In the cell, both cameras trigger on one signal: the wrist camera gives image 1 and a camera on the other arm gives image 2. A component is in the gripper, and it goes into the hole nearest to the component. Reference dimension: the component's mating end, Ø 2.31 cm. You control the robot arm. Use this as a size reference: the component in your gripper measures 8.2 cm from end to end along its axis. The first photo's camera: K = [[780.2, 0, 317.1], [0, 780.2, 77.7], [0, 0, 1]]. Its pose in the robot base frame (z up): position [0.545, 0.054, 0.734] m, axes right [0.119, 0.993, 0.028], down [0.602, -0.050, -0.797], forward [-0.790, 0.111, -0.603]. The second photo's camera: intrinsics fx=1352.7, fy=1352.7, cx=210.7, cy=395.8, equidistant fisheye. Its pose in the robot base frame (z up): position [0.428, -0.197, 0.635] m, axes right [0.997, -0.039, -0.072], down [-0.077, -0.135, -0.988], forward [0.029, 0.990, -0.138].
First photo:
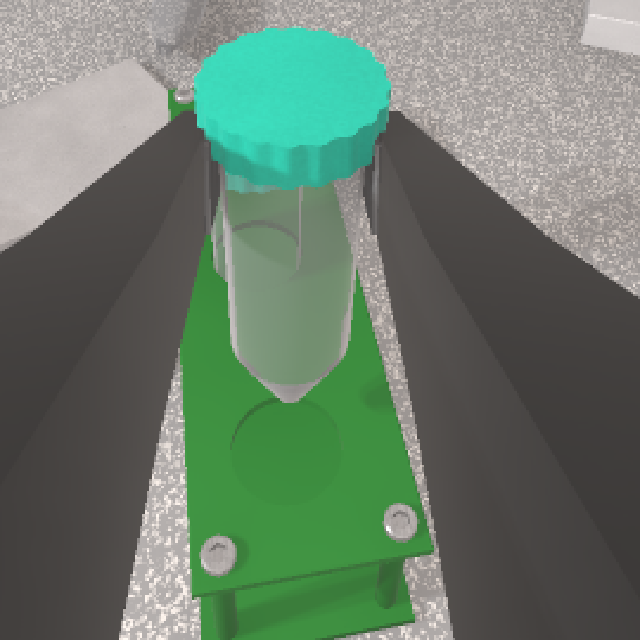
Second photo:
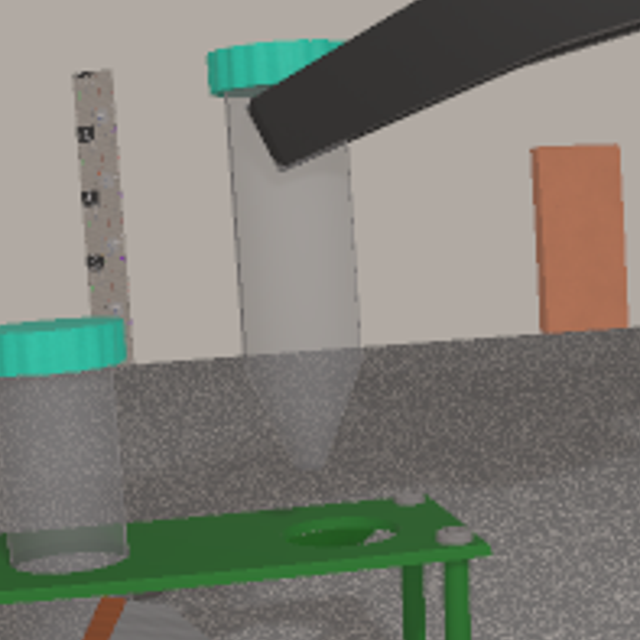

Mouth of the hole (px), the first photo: [286, 447]
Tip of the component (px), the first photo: [289, 390]
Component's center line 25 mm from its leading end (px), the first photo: [290, 317]
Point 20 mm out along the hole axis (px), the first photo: [287, 396]
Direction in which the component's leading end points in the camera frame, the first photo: [-0.03, 0.80, 0.60]
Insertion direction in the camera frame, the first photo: [-0.03, 0.80, 0.60]
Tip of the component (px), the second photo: [309, 467]
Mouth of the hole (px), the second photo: [340, 531]
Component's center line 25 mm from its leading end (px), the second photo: [301, 341]
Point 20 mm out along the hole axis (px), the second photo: [334, 432]
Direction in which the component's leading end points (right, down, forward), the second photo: [0.07, 0.99, 0.14]
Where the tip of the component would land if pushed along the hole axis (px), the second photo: [313, 532]
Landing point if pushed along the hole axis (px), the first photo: [289, 423]
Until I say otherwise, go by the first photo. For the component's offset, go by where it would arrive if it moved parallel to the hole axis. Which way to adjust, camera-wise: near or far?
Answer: Near.
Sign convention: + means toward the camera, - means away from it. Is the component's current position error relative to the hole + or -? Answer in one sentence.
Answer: The error is -.
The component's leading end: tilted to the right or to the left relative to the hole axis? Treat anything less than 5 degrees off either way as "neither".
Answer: neither
